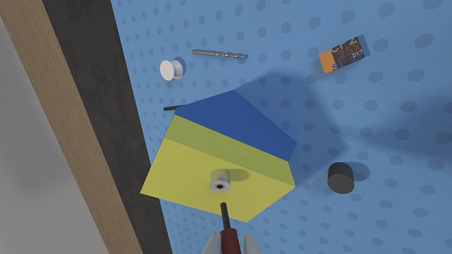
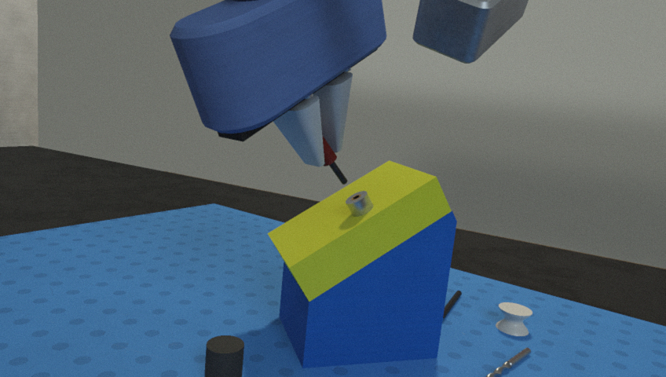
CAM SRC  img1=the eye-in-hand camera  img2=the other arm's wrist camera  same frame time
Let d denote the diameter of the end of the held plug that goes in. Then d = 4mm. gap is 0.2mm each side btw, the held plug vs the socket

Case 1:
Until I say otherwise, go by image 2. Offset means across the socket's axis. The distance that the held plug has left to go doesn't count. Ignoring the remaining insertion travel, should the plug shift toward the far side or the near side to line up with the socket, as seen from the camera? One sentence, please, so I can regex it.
It should shift toward the far side.

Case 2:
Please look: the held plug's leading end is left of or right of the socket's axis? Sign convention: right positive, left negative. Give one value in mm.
-1.9

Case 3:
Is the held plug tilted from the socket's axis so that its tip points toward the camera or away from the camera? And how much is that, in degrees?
Away, 9°

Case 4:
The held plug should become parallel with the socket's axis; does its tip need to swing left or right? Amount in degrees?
Left, 7°

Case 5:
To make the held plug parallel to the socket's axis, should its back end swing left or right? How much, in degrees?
Right, 7°
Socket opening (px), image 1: (220, 186)
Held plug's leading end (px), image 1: (223, 203)
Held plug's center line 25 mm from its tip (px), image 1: (230, 246)
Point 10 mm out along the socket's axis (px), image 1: (219, 200)
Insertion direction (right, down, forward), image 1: [0.02, -0.63, 0.78]
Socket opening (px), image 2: (356, 197)
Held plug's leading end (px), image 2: (345, 182)
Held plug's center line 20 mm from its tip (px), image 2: (328, 158)
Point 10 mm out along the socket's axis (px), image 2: (349, 183)
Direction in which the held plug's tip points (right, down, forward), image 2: [0.52, 0.73, 0.45]
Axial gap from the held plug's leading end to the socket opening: 12.3 mm
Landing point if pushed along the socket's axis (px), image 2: (353, 199)
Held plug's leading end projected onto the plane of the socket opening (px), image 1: (223, 186)

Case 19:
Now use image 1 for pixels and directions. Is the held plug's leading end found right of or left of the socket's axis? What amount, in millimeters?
Right, 2.5 mm

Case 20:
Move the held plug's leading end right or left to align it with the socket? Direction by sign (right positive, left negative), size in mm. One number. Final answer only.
-2.5
